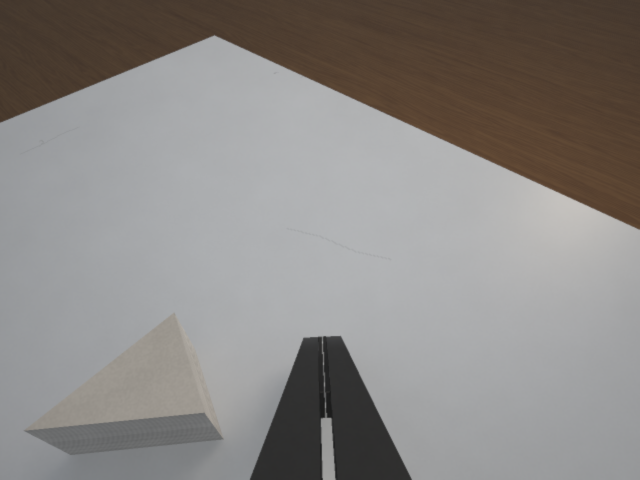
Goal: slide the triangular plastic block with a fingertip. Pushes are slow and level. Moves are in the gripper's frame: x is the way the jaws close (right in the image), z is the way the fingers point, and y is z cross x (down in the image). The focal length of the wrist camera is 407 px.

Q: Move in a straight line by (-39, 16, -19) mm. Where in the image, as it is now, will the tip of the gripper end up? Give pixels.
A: (192, 432)

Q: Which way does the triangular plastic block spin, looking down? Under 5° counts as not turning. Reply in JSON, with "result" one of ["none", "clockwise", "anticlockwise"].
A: {"result": "clockwise"}

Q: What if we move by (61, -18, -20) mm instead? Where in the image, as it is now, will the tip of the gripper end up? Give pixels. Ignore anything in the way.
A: (541, 304)

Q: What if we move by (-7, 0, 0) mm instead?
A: (302, 347)
